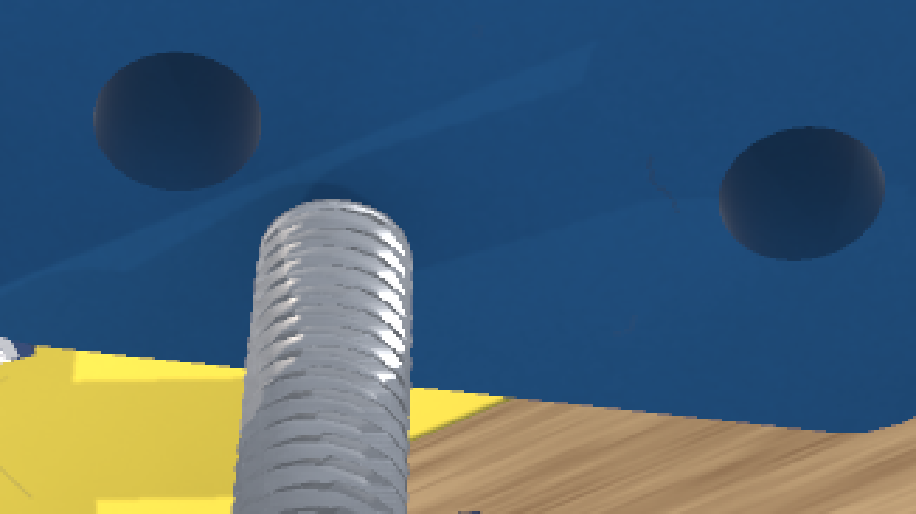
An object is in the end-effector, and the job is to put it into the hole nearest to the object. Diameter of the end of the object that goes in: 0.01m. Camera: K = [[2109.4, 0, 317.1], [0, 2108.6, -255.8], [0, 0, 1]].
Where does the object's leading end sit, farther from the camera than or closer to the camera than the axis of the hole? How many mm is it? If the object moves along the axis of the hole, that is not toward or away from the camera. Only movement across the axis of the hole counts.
farther, 8.1 mm
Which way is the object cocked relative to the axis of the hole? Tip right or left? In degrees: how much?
right, 3°
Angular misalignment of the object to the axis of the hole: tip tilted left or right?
right
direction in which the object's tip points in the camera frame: [0.05, -0.52, 0.85]
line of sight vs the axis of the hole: 36°
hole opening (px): (177, 122)
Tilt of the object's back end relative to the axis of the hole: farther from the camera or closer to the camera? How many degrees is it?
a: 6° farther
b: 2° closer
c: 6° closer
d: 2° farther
a
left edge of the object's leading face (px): (260, 247)
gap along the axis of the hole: 2.1 mm
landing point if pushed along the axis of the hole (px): (335, 232)
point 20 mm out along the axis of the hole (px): (155, 342)
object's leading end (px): (335, 252)
